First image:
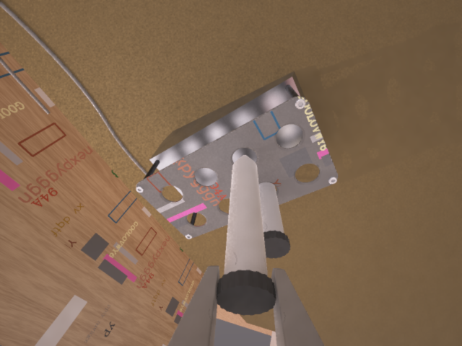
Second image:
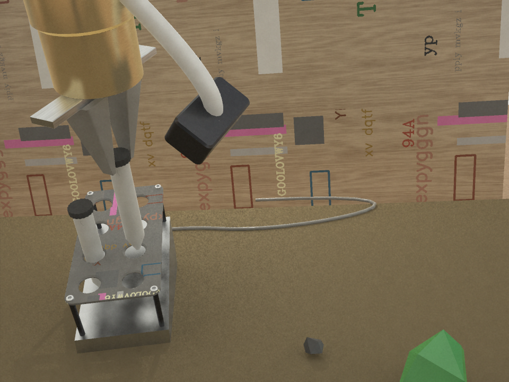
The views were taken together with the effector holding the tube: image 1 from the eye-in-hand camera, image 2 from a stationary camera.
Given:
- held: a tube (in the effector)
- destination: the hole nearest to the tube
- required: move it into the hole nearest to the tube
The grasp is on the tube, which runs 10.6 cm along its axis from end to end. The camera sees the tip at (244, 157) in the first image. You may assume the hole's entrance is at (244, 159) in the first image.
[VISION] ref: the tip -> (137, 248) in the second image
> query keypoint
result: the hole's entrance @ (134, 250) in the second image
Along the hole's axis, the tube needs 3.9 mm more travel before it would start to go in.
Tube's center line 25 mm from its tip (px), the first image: (244, 175)
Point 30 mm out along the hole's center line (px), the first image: (244, 181)
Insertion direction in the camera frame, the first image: [0.05, -0.56, 0.83]
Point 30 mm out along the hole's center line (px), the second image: (129, 226)
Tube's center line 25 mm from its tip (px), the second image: (133, 228)
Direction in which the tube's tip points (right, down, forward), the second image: [0.04, 0.80, 0.60]
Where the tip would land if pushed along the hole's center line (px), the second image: (138, 251)
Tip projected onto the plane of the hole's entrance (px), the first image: (244, 154)
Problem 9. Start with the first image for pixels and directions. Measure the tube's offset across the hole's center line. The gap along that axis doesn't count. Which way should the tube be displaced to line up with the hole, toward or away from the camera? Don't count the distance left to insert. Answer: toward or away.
away
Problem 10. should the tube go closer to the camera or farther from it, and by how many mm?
farther from the camera, 4.2 mm
